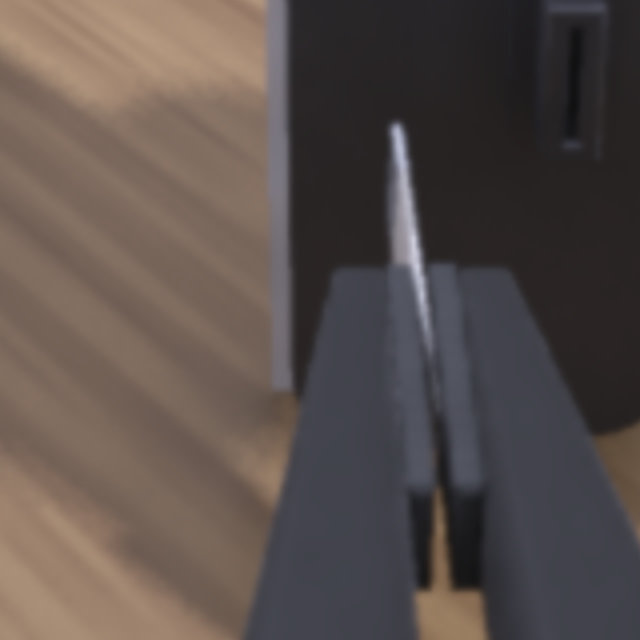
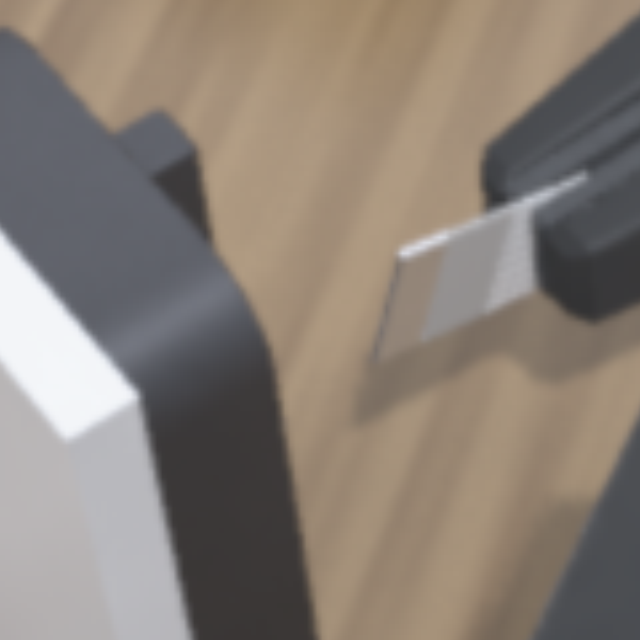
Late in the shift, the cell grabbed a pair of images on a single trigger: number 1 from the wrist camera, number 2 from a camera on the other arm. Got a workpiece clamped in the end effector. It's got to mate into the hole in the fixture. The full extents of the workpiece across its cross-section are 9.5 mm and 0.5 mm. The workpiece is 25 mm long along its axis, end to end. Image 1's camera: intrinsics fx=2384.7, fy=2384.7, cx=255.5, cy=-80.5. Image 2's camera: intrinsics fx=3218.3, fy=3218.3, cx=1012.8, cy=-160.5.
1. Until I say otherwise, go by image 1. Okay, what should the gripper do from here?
Swing the workpiece's rear end 20° towards the camera, pivoting on its tip. Shift the workpiece 14.5 mm right and 1.1 mm towards the camera. Then guide it straight in.

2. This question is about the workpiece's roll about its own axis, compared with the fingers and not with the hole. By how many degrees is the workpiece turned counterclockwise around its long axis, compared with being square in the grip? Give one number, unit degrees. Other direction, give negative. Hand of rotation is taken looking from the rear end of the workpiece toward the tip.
-1
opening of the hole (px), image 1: [574, 87]
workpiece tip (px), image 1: [393, 167]
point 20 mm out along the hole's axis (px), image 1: [609, 231]
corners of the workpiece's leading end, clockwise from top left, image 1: [393, 126], [399, 126], [393, 207], [387, 207]
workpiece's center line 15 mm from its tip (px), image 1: [417, 333]
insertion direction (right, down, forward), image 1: [0.00, -0.43, 0.90]
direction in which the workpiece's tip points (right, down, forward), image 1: [-0.07, -0.71, 0.71]
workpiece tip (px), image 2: [386, 308]
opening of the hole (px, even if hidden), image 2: [192, 188]
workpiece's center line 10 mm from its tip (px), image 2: [497, 259]
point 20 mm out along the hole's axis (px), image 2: [438, 44]
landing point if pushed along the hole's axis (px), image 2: [317, 352]
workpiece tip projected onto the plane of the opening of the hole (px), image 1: [389, 130]
